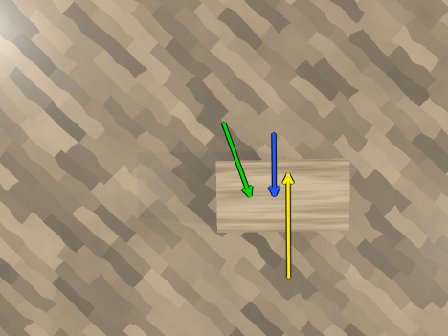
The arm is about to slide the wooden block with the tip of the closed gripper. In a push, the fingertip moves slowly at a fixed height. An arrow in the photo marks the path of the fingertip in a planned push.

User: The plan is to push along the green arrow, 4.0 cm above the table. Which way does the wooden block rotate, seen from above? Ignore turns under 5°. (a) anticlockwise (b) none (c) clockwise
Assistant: a
